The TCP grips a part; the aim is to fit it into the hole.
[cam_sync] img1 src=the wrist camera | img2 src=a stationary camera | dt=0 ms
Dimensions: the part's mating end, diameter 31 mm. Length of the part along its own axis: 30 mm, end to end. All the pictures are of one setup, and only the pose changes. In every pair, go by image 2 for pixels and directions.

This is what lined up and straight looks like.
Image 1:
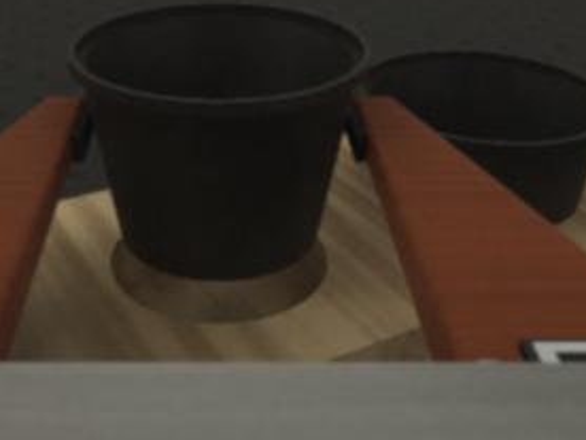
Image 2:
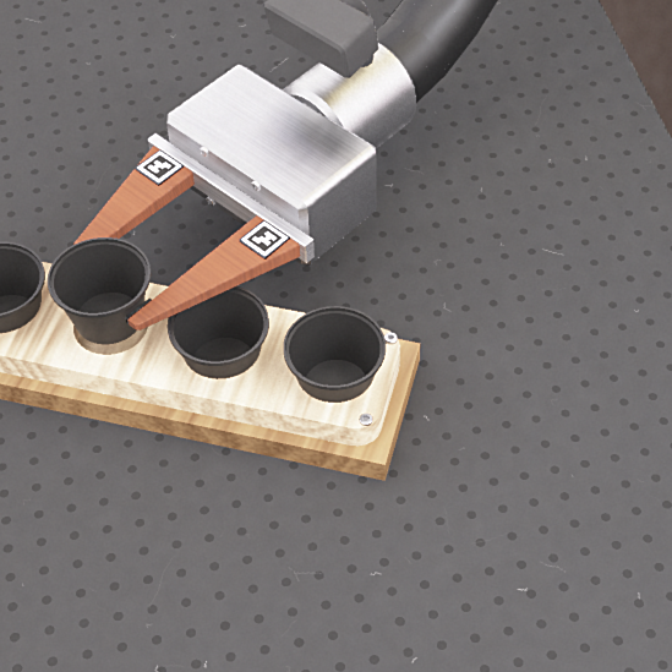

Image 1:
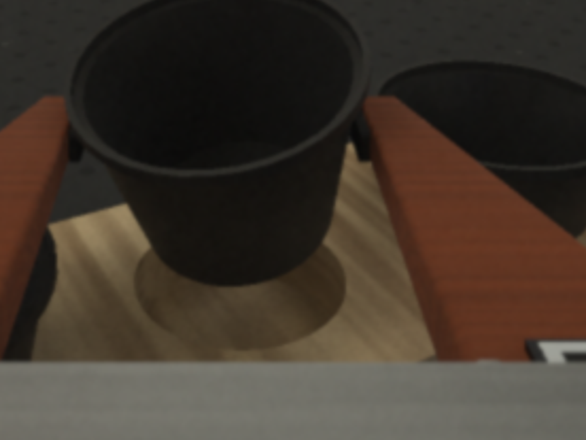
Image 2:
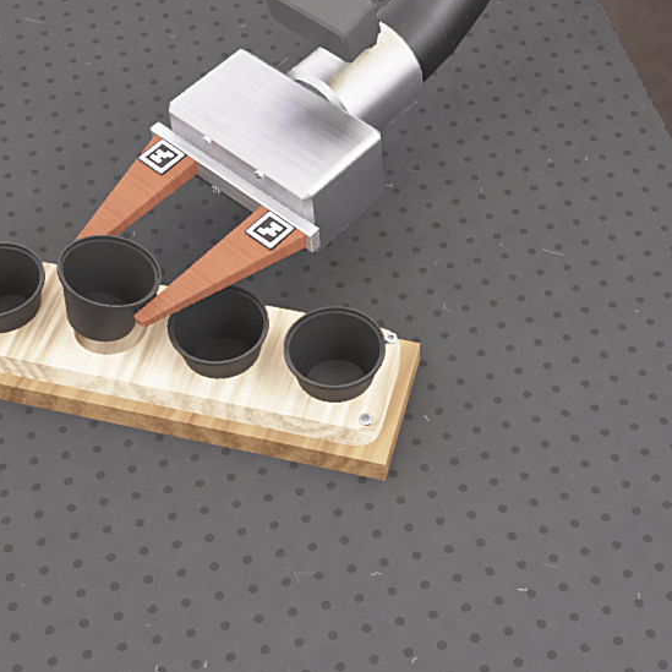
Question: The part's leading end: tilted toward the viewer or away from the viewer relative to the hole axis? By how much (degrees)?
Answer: 1.6° toward
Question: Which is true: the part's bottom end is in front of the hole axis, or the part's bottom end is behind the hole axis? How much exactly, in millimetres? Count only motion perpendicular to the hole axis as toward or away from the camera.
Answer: 2 mm in front
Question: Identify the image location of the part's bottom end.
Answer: (101, 316)

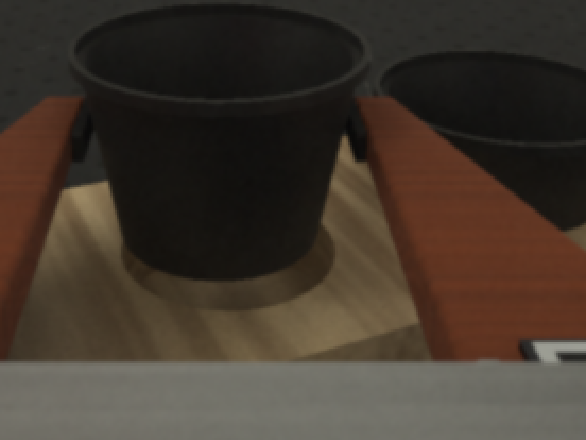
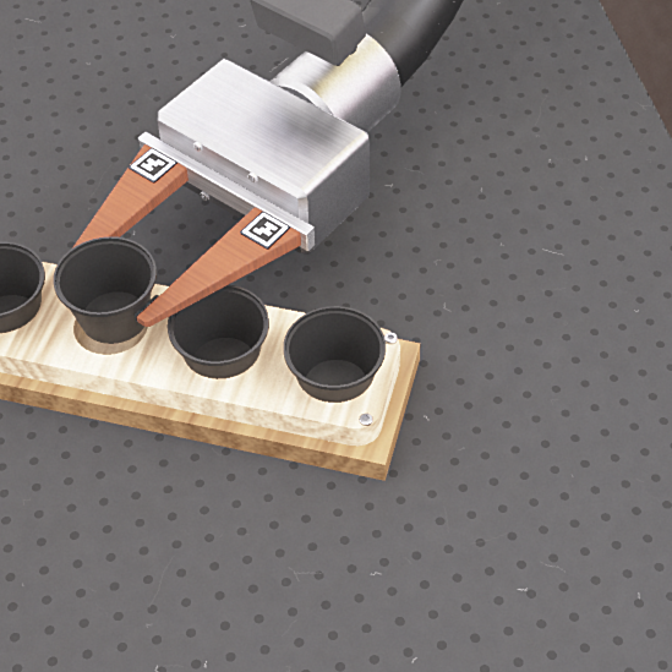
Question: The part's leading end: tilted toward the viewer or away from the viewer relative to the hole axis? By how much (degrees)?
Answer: 0.0°
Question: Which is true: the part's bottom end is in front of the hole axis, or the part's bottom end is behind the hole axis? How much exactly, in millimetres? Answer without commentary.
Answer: 0 mm
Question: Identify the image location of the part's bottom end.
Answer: (114, 317)

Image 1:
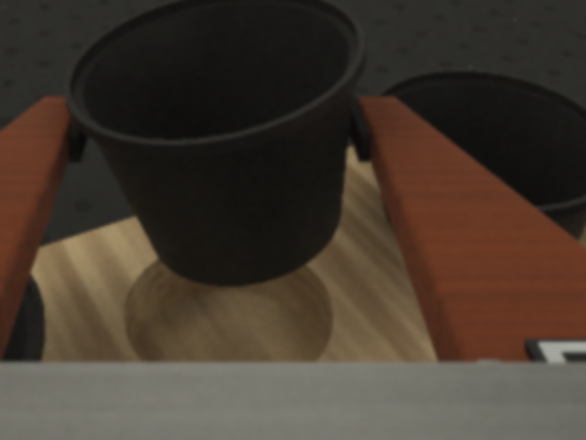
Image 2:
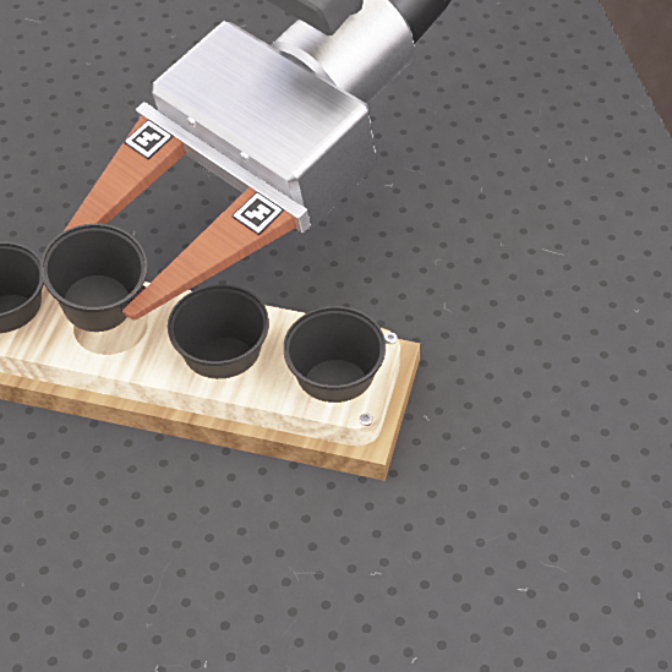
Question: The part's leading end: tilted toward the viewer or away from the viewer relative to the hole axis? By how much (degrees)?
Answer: 8.4° away
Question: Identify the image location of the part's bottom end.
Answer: (97, 303)
